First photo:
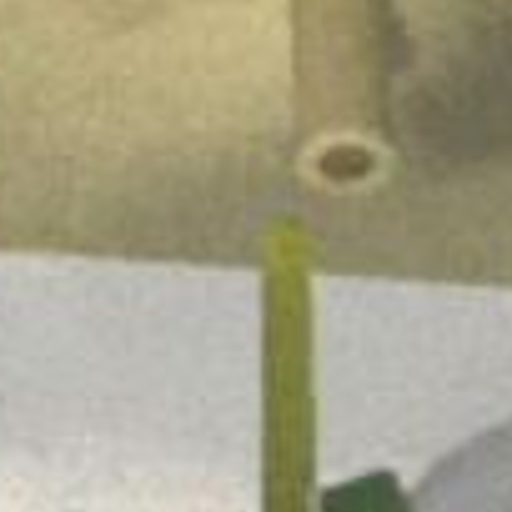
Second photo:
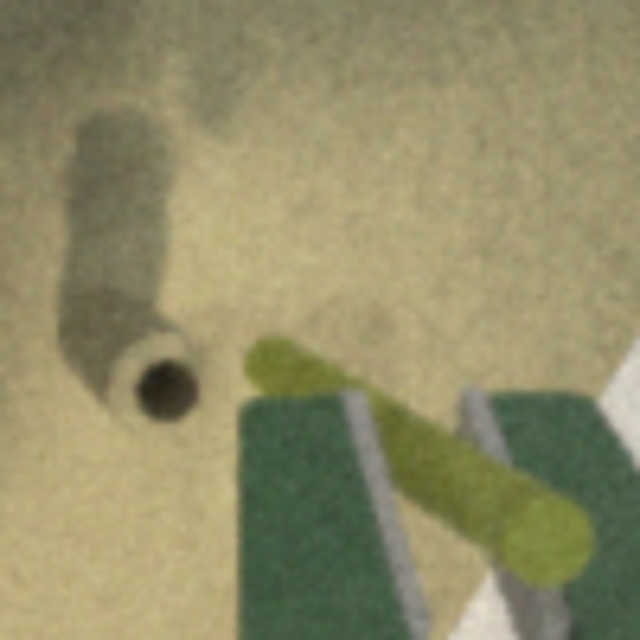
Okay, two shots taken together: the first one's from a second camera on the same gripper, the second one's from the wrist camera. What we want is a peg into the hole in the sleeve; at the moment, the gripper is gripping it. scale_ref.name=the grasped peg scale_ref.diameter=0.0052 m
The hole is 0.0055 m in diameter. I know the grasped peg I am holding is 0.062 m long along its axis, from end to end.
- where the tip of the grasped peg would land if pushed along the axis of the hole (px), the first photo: (284, 201)
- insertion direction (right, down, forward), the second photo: [-0.11, -0.19, 0.98]
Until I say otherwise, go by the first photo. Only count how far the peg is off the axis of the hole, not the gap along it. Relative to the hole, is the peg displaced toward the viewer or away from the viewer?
Away from the viewer
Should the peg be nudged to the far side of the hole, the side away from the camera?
No
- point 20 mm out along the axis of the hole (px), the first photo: (357, 322)
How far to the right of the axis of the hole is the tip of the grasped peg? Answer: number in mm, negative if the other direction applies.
-6.4
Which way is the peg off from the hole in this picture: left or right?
left
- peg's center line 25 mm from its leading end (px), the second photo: (354, 417)
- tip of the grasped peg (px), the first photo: (285, 221)
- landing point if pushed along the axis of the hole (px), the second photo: (259, 356)
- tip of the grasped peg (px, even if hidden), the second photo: (267, 361)
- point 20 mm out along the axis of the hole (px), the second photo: (216, 436)
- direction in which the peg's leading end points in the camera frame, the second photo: [-0.13, -0.20, 0.97]
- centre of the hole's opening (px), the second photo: (167, 391)
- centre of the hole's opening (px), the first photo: (345, 163)
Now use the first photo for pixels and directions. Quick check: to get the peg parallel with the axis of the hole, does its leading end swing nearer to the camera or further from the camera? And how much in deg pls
0°
